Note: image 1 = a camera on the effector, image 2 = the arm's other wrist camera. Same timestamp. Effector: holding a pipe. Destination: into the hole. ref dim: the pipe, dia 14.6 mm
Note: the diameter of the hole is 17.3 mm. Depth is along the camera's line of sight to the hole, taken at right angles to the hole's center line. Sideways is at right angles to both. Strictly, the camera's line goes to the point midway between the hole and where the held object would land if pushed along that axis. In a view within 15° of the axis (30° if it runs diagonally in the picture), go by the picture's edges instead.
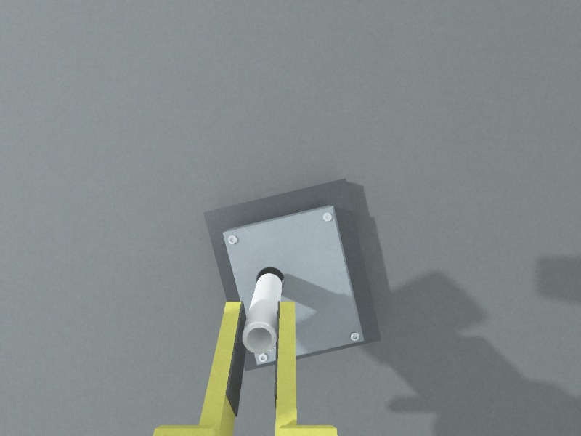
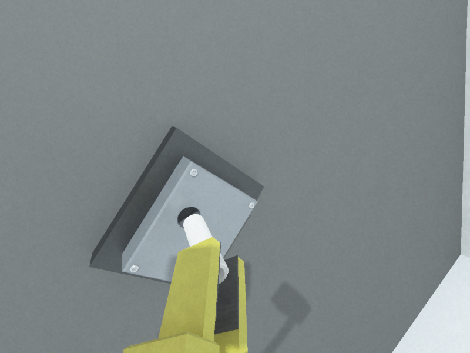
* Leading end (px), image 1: (269, 285)
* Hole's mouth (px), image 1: (270, 281)
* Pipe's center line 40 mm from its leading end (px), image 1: (261, 325)
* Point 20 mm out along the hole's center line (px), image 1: (267, 292)
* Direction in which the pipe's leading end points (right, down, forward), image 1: [0.00, -0.18, 0.98]
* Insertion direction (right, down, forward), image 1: [0.00, -0.08, 1.00]
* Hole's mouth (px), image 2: (189, 218)
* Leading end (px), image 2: (193, 223)
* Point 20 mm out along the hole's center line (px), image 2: (198, 231)
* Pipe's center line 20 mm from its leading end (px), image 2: (200, 240)
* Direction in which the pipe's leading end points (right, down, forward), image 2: [-0.39, -0.34, 0.86]
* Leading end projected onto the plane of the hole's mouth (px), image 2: (190, 217)
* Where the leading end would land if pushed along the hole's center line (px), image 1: (270, 280)
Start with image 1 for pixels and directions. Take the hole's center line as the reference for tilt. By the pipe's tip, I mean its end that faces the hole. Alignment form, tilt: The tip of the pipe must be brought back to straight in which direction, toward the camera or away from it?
The tip must be brought back 6° away from the camera.
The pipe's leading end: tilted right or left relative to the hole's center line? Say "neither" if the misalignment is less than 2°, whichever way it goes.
neither
